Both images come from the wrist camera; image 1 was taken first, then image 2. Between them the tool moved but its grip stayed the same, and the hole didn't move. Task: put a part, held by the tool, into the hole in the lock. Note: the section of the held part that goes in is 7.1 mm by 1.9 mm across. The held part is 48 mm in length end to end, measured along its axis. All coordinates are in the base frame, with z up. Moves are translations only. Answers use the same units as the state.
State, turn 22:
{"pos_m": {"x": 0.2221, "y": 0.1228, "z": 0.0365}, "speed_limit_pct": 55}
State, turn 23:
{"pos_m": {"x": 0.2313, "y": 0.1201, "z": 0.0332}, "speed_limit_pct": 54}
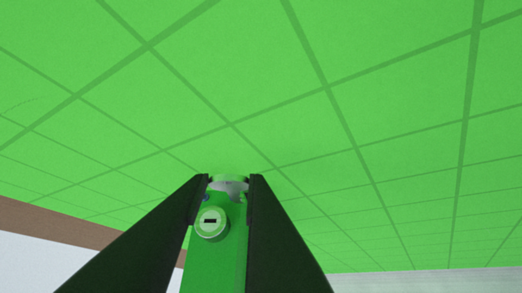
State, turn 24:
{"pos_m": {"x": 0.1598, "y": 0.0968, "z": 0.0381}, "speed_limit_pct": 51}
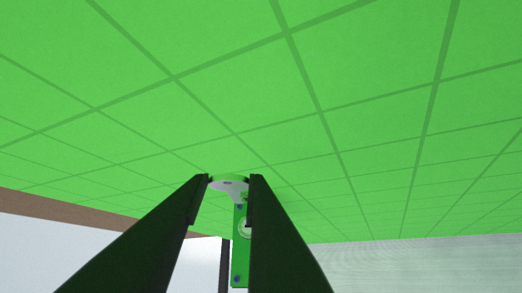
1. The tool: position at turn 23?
{"x": 0.2313, "y": 0.1201, "z": 0.0332}

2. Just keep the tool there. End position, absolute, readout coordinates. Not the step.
{"x": 0.1598, "y": 0.0968, "z": 0.0381}
